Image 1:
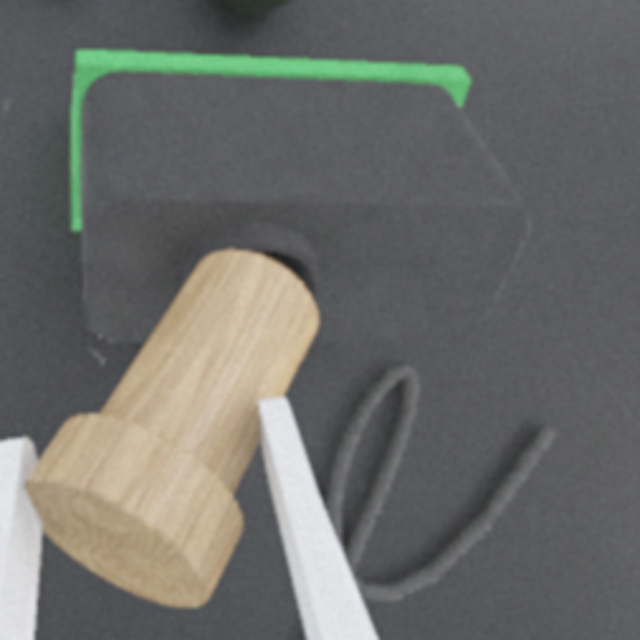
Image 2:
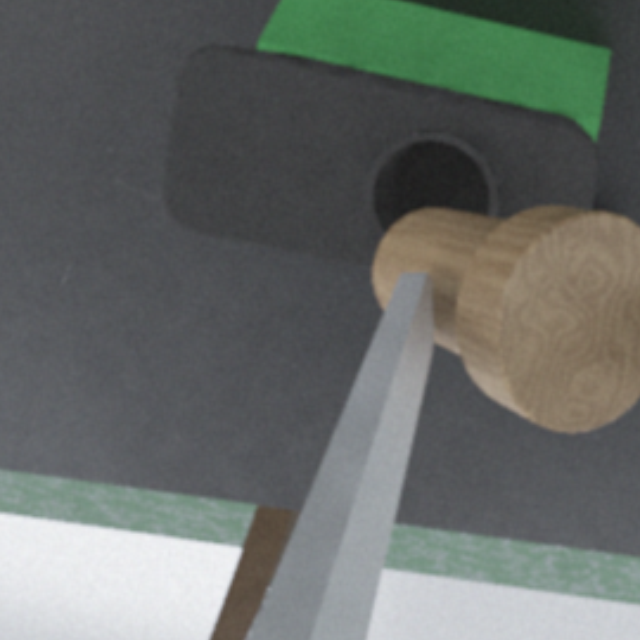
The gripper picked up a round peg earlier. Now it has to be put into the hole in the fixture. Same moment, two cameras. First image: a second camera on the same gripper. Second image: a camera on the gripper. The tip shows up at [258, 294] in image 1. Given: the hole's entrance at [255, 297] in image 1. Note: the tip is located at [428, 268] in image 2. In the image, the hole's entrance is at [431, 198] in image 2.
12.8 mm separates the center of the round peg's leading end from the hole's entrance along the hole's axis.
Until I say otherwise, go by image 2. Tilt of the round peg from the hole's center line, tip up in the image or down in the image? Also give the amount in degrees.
down, 3°
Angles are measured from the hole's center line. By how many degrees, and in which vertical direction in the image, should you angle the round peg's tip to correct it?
3° up
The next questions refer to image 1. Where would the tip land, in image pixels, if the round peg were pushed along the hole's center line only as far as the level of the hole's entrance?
[248, 252]
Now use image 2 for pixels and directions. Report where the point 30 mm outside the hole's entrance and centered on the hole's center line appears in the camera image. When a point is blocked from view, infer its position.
[408, 221]
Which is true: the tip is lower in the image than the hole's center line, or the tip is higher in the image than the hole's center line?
lower
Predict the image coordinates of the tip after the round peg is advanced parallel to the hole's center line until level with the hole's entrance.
[436, 255]
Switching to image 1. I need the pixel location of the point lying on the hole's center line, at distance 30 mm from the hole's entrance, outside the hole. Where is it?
[281, 402]
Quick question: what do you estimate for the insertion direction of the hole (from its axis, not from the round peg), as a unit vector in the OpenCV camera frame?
[-0.10, -0.69, 0.72]
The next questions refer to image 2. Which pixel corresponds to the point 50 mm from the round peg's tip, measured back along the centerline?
[561, 312]
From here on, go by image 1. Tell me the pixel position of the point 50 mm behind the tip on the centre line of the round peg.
[137, 501]
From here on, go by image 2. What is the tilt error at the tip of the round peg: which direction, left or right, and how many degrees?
Left, 34°
